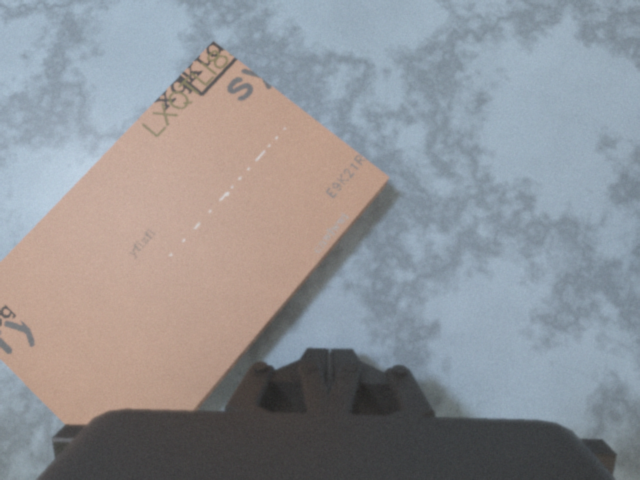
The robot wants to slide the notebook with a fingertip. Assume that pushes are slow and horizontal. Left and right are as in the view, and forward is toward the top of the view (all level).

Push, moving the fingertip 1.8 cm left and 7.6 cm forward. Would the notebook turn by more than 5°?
Yes.

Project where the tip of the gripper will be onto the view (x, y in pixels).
[282, 172]

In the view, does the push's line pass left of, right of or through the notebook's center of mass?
Right of it
